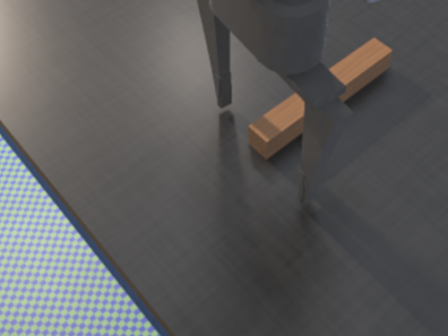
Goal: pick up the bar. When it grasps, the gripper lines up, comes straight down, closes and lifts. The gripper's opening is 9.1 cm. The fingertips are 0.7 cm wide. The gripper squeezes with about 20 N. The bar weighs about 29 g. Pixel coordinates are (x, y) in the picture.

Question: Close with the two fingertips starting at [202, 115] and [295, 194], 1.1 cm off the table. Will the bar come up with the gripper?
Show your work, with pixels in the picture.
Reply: Way in: clear.
Between the pads: nothing. They close 0.8 cm to the side of it.
Answer: No.
